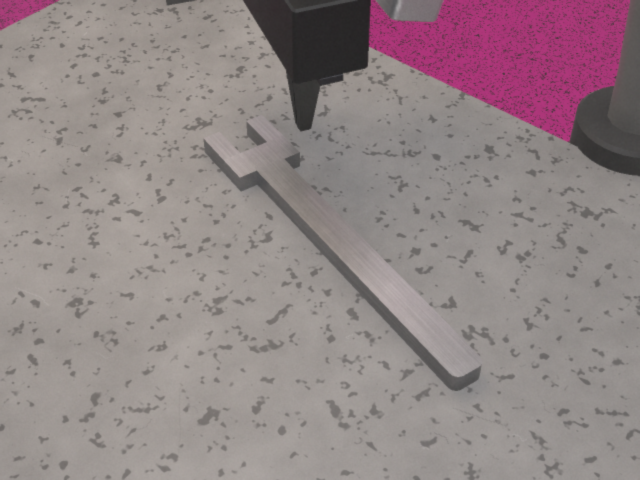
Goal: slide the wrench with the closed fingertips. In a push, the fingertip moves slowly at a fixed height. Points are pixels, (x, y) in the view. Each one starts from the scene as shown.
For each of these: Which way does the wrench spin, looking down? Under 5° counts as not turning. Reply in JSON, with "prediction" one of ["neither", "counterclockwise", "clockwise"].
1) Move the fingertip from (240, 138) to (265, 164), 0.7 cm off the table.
{"prediction": "neither"}
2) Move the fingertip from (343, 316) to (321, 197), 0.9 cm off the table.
{"prediction": "neither"}
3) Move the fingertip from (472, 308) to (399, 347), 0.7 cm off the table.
{"prediction": "clockwise"}
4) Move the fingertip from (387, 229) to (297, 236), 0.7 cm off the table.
{"prediction": "clockwise"}
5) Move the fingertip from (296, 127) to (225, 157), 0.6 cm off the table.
{"prediction": "counterclockwise"}
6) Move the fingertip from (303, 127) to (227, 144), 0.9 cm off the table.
{"prediction": "counterclockwise"}
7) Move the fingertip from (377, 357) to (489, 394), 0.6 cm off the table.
{"prediction": "neither"}
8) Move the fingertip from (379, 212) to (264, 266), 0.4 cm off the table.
{"prediction": "clockwise"}
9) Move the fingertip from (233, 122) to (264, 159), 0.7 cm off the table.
{"prediction": "neither"}
